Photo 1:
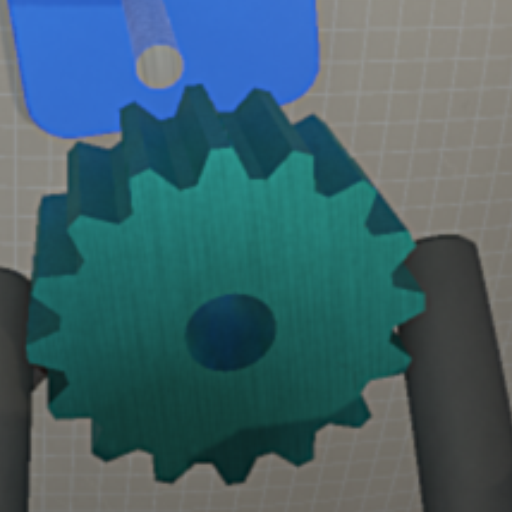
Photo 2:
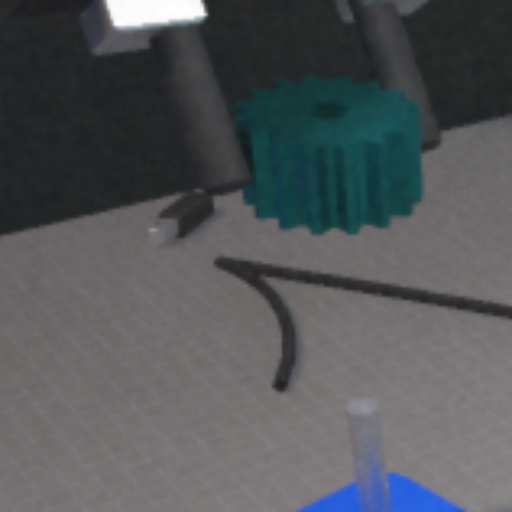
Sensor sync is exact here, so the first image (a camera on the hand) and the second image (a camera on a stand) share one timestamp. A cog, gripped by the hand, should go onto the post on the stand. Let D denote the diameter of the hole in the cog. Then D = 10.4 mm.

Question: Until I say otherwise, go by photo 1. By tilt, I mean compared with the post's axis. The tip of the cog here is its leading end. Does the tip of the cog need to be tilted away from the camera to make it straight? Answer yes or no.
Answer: no
